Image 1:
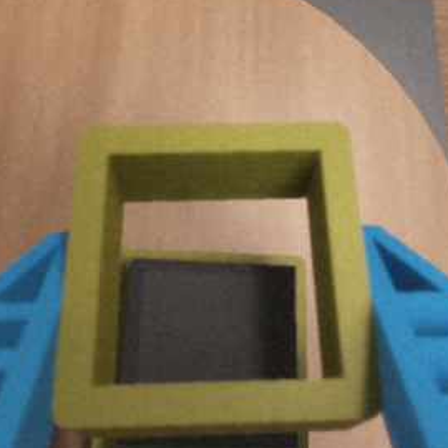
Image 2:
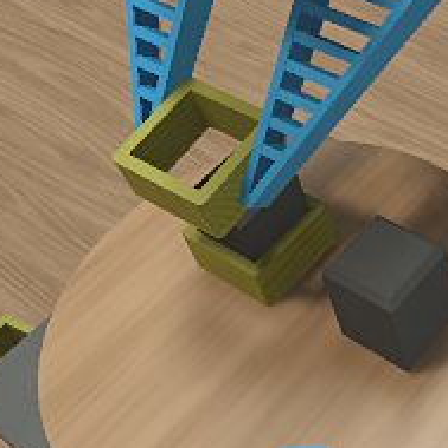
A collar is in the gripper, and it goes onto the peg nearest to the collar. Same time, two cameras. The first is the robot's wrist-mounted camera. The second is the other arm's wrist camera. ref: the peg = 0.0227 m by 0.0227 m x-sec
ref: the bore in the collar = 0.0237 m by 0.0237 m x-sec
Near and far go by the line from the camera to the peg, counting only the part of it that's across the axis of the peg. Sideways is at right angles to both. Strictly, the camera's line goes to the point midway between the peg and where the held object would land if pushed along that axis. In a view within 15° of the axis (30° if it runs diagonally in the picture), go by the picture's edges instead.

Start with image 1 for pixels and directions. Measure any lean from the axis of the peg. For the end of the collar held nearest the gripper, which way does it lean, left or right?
left
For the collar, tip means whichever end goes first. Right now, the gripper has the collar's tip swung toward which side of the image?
Right
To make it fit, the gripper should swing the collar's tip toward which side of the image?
Left
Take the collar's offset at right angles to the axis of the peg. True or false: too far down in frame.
False
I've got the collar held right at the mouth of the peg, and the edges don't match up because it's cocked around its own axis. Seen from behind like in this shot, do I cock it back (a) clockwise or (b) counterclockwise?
a
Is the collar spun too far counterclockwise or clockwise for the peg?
Counterclockwise
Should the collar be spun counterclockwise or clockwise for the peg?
Clockwise
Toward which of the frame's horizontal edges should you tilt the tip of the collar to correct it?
Toward the top edge
